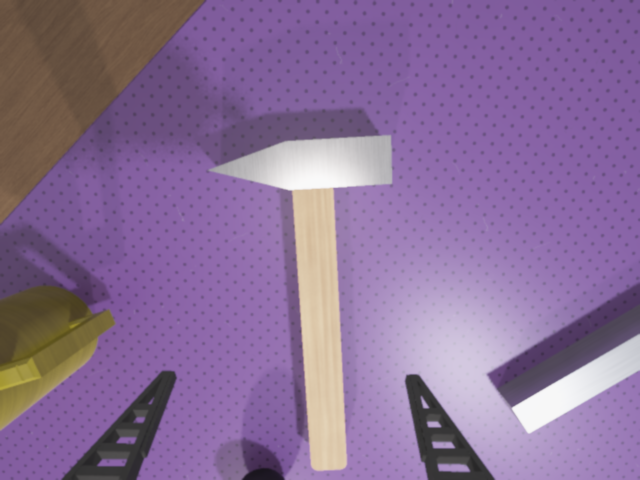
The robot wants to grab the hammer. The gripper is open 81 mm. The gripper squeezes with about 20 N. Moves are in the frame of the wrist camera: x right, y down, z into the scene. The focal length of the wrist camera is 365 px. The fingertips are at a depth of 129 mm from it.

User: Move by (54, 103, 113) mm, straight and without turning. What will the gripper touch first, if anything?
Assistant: Nothing

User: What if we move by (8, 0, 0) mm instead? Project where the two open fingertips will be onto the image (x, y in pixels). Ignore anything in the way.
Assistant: (198, 374) and (427, 377)

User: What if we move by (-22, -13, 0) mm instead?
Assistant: (112, 337) and (341, 341)

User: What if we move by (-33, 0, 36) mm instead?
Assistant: (134, 345) and (313, 347)

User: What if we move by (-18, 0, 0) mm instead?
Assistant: (125, 374) and (354, 377)

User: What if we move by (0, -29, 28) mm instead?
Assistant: (201, 281) and (390, 284)

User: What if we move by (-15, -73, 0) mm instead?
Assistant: (135, 166) and (364, 169)

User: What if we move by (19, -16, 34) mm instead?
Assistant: (248, 309) and (430, 311)
